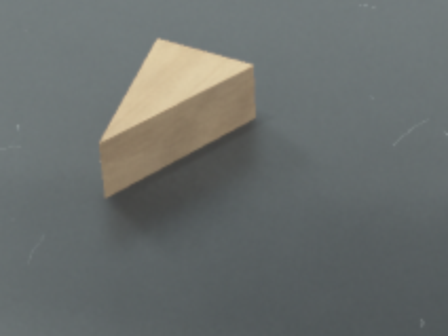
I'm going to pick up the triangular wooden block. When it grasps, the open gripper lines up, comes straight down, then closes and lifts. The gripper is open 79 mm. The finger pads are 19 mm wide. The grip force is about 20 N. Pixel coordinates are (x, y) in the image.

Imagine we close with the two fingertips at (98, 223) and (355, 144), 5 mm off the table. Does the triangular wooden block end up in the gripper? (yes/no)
no
